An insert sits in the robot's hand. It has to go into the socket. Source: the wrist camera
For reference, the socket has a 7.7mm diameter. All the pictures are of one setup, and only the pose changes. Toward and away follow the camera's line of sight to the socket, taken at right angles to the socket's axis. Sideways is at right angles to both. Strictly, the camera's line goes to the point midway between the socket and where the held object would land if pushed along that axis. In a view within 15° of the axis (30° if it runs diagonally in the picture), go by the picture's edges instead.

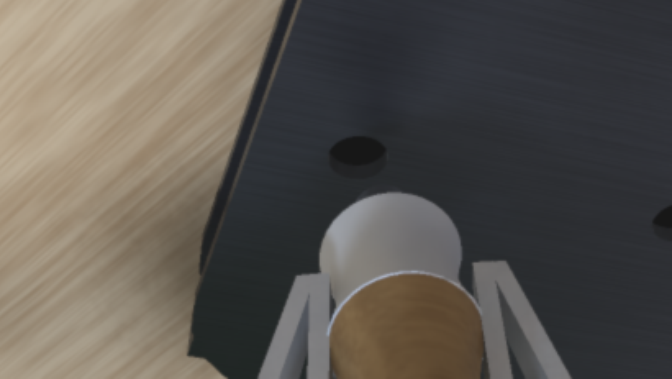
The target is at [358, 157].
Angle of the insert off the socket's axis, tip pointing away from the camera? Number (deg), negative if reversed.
18
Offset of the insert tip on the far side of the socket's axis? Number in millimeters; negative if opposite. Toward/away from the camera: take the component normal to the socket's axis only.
1

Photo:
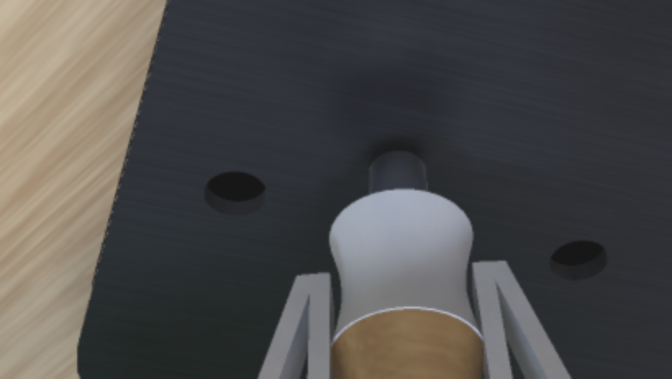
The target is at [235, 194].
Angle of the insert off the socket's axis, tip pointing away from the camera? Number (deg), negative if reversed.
-1
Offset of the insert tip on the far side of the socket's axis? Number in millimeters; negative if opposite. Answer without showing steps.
-5

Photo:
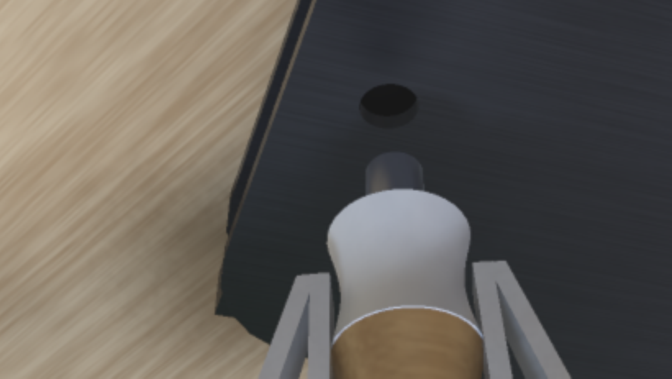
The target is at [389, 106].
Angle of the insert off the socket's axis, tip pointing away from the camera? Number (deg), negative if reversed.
0
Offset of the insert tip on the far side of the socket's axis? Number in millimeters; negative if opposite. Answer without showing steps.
0

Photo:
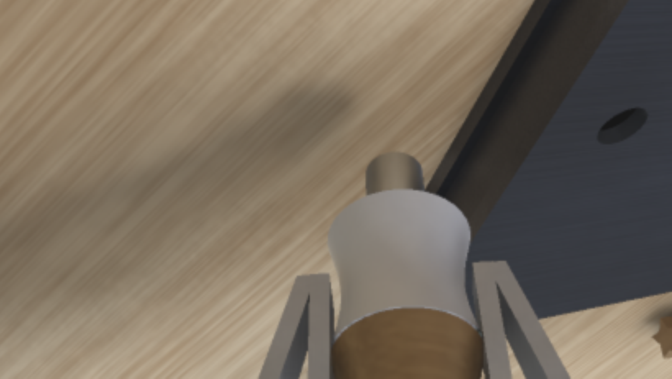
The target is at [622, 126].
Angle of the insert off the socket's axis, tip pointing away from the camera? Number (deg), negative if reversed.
18
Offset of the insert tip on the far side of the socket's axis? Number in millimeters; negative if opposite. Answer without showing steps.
-21

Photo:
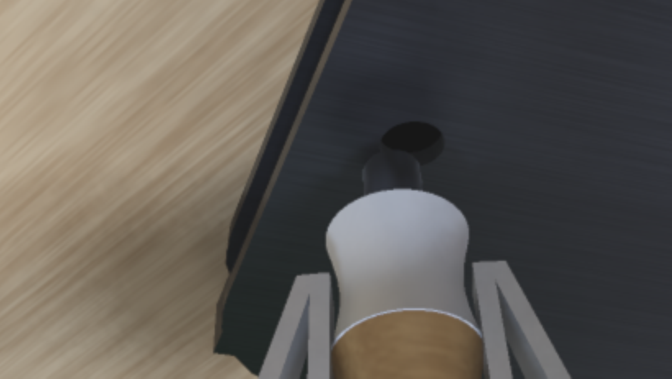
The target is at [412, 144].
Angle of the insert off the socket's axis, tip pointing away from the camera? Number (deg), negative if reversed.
1
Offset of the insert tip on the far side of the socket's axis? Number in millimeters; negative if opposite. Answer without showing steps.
3

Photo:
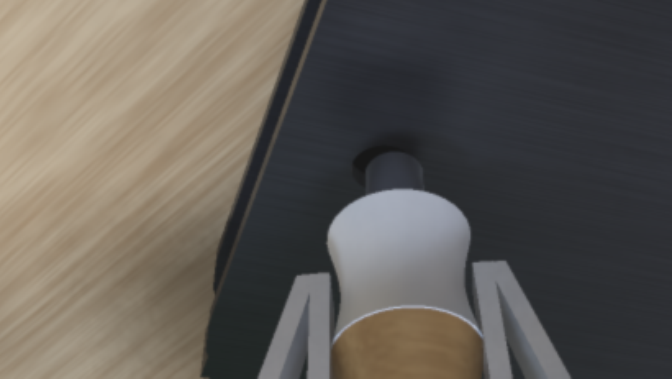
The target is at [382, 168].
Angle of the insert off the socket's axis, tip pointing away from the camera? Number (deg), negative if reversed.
0
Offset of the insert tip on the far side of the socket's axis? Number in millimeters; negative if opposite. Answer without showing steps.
-1

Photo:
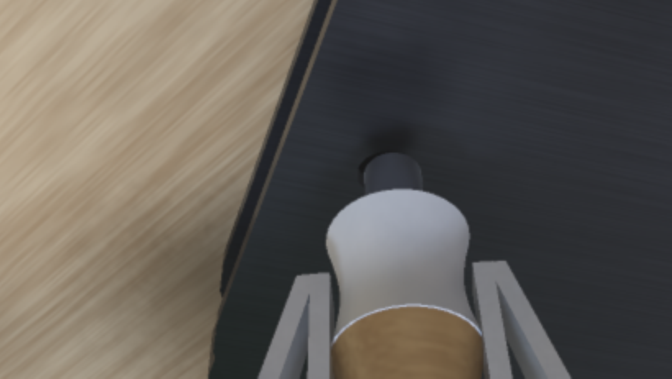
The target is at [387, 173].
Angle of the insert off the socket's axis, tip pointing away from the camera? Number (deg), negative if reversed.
1
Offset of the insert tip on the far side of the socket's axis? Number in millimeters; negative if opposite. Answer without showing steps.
-3

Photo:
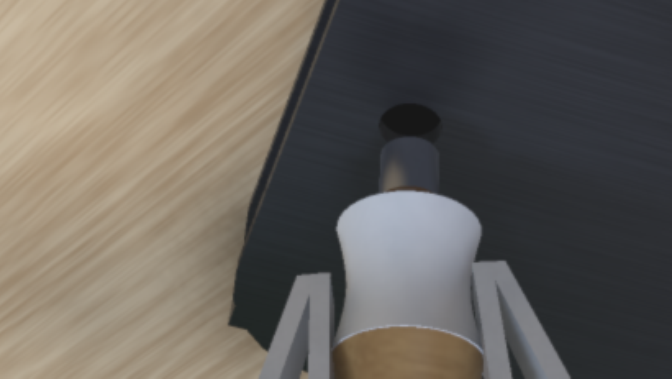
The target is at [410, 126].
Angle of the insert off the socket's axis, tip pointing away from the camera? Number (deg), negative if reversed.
-10
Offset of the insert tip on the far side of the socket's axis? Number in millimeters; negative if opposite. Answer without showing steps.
0
